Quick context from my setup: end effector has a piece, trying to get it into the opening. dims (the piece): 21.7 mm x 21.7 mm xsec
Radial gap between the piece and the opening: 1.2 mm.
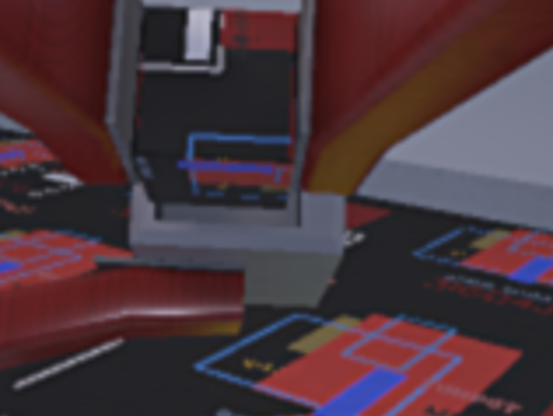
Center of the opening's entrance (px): (230, 153)
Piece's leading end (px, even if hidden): (221, 142)
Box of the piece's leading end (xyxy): [154, 80, 286, 206]
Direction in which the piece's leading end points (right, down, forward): [0.00, 0.18, 0.98]
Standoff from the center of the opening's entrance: 0.0048 m
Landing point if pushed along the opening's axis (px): (222, 151)

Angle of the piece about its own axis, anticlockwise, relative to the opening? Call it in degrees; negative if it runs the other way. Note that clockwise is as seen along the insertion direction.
0

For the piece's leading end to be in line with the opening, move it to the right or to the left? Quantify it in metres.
0.0014 m right

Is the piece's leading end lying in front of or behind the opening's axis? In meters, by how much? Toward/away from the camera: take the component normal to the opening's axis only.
0.0004 m behind

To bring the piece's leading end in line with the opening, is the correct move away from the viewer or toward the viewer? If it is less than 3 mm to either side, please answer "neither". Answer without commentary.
neither
